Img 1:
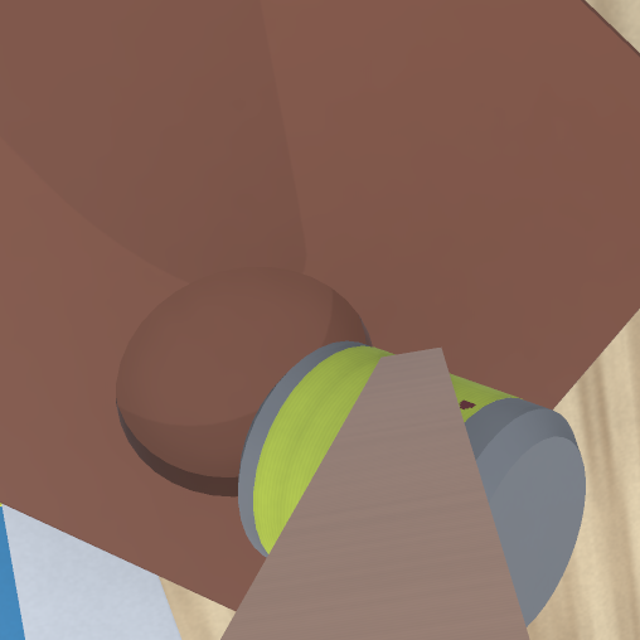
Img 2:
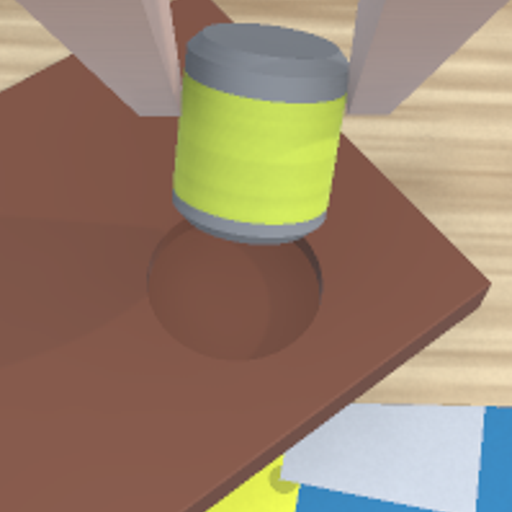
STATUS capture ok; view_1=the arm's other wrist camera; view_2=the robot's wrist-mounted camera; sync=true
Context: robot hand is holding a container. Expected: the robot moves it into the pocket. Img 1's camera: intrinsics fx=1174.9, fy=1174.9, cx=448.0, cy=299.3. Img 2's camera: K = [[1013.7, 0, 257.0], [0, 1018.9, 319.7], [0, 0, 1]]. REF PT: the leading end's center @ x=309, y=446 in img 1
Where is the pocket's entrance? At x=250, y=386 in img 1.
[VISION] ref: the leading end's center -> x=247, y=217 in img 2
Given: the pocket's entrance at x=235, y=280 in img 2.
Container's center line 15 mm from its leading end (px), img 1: x=422, y=495
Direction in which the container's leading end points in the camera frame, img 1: [-0.80, -0.24, 0.55]
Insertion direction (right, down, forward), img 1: [-0.31, -0.41, 0.86]
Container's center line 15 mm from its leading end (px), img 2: x=260, y=123
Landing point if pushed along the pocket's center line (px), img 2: x=243, y=261
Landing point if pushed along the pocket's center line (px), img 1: x=284, y=386
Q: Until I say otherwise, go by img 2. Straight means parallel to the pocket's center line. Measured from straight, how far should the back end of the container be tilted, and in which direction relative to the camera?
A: 35°, toward the camera
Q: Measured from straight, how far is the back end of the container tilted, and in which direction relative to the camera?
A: 35°, away from the camera
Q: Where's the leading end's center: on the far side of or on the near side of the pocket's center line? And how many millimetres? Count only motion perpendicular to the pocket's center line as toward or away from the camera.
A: 4 mm to the far side
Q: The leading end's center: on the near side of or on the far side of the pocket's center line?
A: Far side
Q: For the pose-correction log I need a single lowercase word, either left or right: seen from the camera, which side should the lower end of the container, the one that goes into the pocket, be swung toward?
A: right
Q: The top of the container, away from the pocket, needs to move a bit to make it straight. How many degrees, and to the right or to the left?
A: 2° to the left
